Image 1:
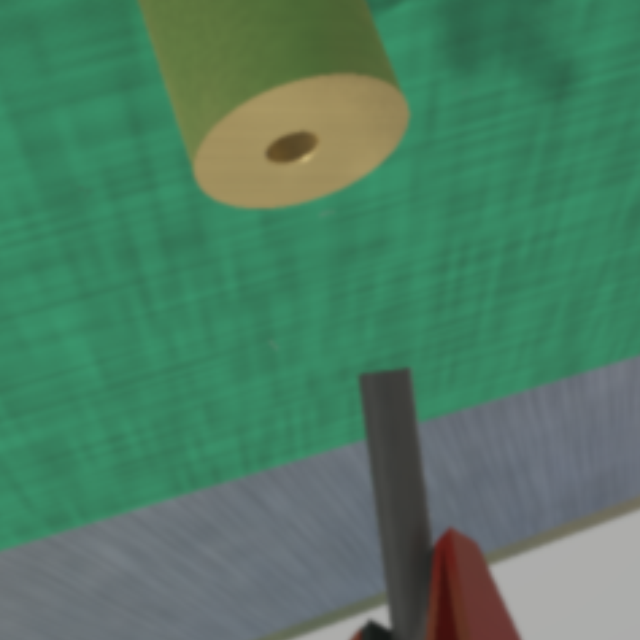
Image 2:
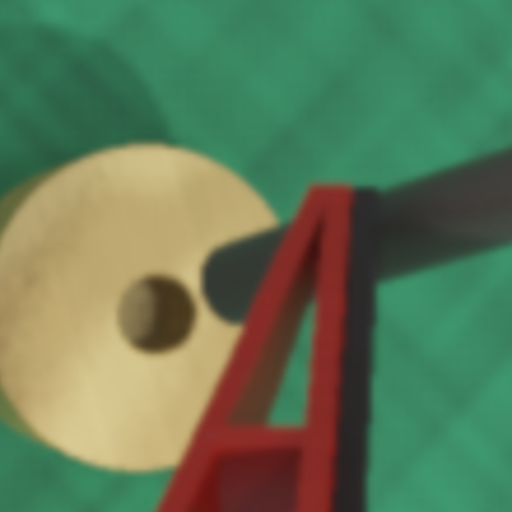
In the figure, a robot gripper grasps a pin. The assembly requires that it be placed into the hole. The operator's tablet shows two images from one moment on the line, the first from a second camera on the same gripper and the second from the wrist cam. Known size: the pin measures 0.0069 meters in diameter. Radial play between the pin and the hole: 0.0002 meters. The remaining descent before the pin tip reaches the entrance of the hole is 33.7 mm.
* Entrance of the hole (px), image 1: [292, 149]
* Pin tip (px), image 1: [384, 370]
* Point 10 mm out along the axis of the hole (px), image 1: [314, 211]
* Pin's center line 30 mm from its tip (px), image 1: [414, 603]
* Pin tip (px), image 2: [234, 284]
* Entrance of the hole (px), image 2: [158, 314]
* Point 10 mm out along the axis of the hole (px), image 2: [177, 314]
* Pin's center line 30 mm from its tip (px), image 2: [467, 209]
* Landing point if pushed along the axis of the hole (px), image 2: [159, 286]
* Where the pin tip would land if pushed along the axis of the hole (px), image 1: [305, 153]
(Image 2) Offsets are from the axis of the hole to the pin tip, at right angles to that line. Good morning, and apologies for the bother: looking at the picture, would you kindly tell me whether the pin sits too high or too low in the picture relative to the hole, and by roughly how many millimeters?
Too high, by 2.6 mm
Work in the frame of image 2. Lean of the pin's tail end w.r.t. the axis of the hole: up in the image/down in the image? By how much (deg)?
Up, 10°
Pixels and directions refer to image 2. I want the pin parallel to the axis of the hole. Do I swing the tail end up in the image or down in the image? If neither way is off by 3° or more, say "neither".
Down
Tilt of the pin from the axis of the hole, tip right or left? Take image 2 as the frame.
Left
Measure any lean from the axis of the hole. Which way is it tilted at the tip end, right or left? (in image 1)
right
